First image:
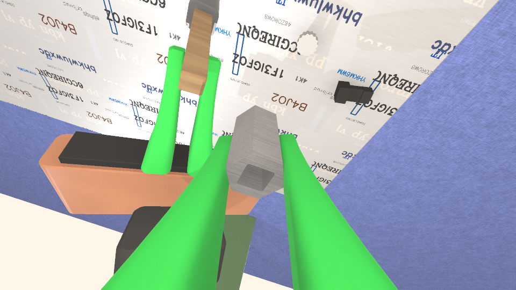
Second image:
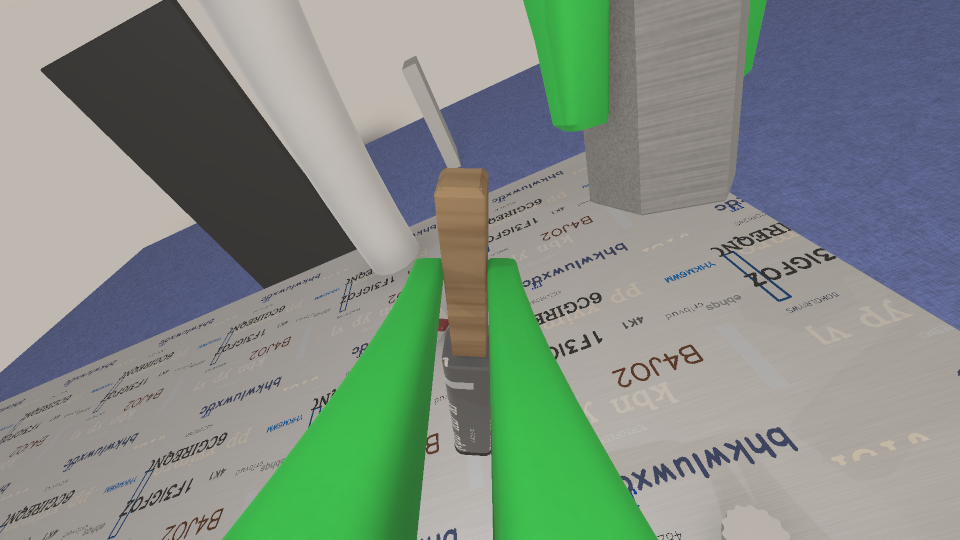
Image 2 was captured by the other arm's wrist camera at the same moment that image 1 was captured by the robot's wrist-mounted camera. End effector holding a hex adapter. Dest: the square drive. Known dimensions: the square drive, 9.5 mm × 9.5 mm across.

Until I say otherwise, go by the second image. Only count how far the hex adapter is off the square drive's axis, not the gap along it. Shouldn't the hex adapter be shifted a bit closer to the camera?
No

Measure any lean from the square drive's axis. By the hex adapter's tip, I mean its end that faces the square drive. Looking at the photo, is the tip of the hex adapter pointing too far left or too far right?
It's pointing too far right.

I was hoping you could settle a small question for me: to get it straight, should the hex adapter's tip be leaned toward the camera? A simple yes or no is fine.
No

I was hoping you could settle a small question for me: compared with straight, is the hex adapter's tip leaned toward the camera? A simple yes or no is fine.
Yes

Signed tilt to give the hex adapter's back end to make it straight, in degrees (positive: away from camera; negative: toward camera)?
-14°

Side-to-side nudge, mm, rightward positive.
-33 mm

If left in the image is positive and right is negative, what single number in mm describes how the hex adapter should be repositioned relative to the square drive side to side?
+33 mm
